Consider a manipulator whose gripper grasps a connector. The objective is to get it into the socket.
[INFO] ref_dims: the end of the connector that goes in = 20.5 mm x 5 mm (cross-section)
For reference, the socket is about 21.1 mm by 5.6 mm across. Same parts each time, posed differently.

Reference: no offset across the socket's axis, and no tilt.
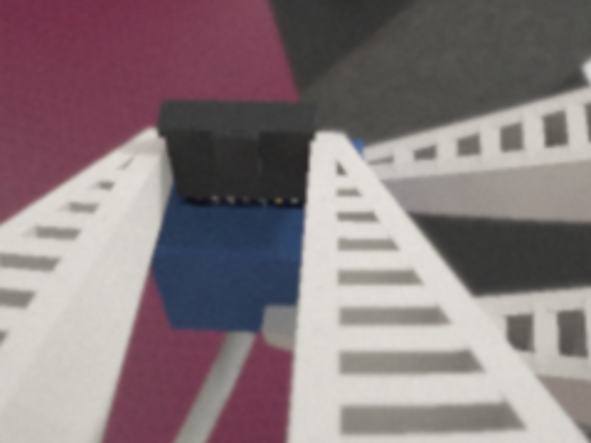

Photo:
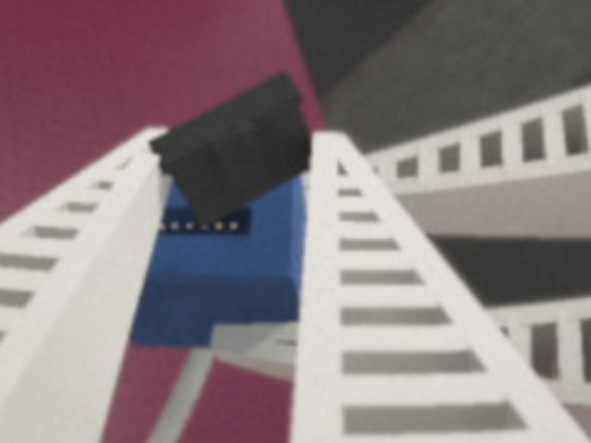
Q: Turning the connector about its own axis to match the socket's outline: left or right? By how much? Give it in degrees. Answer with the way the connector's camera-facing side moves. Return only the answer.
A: left, 28 deg
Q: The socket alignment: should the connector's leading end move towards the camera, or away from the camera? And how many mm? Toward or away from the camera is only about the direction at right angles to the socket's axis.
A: away, 4.6 mm
